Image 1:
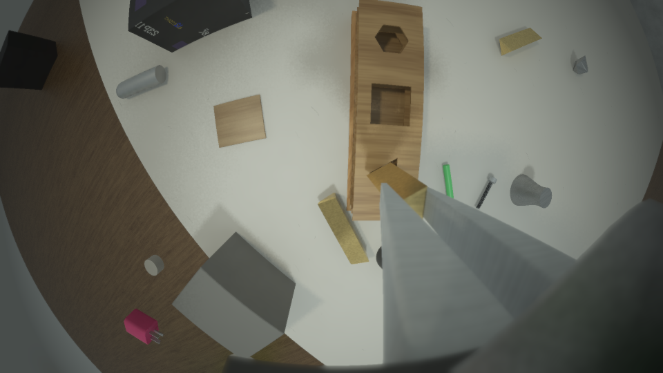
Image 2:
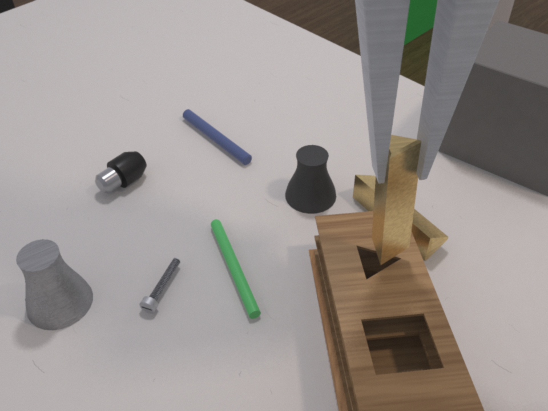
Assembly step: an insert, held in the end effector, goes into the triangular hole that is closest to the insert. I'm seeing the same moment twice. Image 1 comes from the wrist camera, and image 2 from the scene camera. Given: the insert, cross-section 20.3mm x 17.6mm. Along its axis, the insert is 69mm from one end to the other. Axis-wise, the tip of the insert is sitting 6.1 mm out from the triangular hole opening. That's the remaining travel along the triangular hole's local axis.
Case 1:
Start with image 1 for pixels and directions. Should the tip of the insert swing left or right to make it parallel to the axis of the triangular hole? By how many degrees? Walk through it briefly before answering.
Tip at (381, 175)
50 mm back along its center line: (402, 195)
If it were straight, that would be at (399, 195)
The difference has a component of 3.2 px right
At about 1.73 px/mm, that's 3.2 / 1.73 = 1.8 mm
Its back end leans asin(1.8 / 50) = 2° that way, so its tip points left
So: right, 2°

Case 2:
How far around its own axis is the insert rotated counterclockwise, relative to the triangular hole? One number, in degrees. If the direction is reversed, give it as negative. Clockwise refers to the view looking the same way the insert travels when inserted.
0

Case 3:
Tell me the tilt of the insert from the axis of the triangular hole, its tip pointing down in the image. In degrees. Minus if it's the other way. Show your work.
Tip at (381, 175)
50 mm back along its center line: (402, 195)
If it were straight, that would be at (399, 195)
The difference has a component of 0.2 px down in the image
At about 1.75 px/mm, that's 0.2 / 1.75 = 0.1 mm
Its back end leans asin(0.1 / 50) = 0° that way
So: 0

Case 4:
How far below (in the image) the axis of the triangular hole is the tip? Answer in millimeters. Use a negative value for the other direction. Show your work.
Tip at (381, 175), triangular hole at (387, 173)
Gap along the axis ≈ 6.1 mm
Pushed straight in, it lands at (379, 173)
Its miss has a component of 0.0 px up in the image
Scale that way ≈ 1.27 px/mm
Offset = 0.0 / 1.27 = 0.0 mm
So: 0.0

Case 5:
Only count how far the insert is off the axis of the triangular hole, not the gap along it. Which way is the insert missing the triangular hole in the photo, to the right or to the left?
It's missing it to the left.

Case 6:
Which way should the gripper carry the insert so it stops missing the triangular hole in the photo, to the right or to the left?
It should carry it to the right.

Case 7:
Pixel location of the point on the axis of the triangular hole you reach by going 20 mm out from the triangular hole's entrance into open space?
(393, 179)

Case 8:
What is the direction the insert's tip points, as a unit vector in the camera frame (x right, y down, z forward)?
[-0.04, -0.25, 0.97]

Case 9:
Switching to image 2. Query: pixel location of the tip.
(386, 251)

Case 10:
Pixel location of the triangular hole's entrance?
(374, 260)

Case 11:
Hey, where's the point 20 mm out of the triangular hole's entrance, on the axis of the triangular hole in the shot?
(378, 233)

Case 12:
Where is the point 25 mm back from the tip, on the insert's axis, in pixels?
(390, 215)

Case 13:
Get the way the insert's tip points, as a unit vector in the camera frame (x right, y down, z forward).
[0.06, 0.75, 0.65]

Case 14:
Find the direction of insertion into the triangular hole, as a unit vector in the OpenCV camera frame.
[0.02, 0.76, 0.65]

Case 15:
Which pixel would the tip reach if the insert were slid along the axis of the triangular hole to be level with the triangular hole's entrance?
(385, 259)
